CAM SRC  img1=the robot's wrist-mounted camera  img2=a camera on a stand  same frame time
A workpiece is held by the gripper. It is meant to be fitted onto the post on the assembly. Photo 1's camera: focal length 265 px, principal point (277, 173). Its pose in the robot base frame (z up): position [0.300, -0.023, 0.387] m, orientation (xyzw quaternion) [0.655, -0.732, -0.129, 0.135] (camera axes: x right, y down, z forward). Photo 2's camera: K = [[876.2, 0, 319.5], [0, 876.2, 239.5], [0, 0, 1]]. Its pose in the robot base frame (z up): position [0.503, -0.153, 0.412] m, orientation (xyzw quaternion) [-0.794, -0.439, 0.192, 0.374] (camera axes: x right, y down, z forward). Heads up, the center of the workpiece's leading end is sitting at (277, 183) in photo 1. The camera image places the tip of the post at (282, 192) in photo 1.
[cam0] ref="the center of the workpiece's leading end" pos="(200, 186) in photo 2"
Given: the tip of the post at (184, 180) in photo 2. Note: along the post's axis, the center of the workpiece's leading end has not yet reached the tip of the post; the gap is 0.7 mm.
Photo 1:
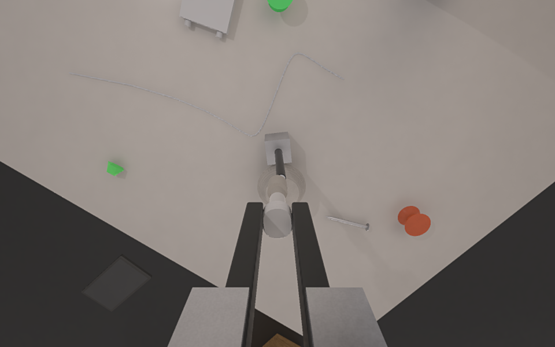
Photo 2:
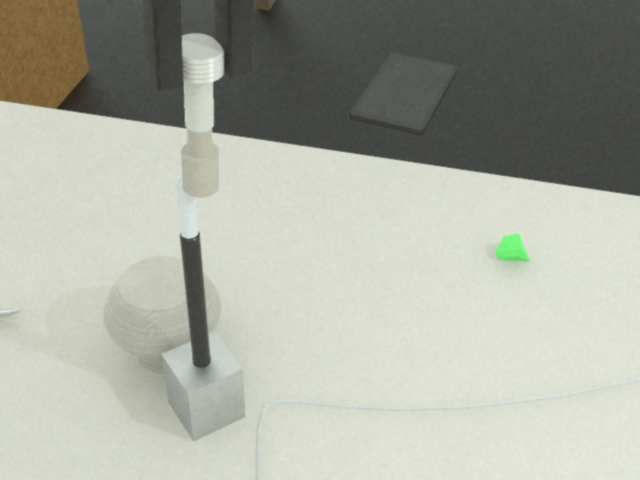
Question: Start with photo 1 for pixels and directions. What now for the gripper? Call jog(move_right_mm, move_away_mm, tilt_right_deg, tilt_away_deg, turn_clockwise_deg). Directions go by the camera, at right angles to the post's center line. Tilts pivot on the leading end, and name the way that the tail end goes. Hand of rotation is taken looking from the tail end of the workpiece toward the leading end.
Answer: jog(4.0, 9.1, 1, 3, 0)
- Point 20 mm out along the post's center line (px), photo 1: (283, 202)
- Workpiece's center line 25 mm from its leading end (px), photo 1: (277, 194)
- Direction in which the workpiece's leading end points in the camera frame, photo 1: [0.00, -0.31, 0.95]
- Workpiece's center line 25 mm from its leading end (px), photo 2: (199, 142)
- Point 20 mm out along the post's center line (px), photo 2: (181, 144)
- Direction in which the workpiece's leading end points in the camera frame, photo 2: [-0.07, 0.74, 0.67]
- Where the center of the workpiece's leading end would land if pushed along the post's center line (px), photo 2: (200, 187)
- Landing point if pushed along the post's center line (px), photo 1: (277, 183)

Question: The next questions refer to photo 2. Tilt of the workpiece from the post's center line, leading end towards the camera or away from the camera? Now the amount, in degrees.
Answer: 2.6° away

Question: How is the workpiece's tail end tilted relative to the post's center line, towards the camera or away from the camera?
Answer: Towards

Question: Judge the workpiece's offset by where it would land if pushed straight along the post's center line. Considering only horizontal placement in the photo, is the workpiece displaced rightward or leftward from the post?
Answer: It's displaced rightward.

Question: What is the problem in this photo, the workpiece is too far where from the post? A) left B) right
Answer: B
